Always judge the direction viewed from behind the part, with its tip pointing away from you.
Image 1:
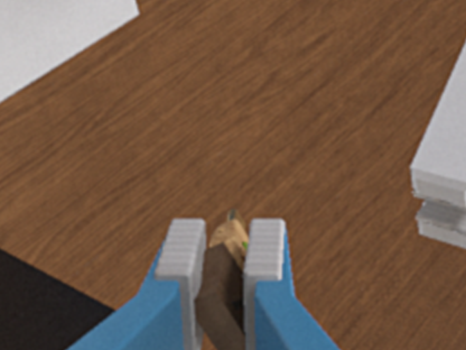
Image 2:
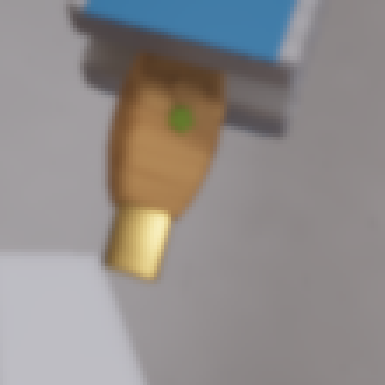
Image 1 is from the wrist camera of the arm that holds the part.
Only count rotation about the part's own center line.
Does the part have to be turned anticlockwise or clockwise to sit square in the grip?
clockwise

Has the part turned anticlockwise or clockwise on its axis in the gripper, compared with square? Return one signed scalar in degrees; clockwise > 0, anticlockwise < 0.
-27

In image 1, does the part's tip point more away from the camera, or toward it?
away
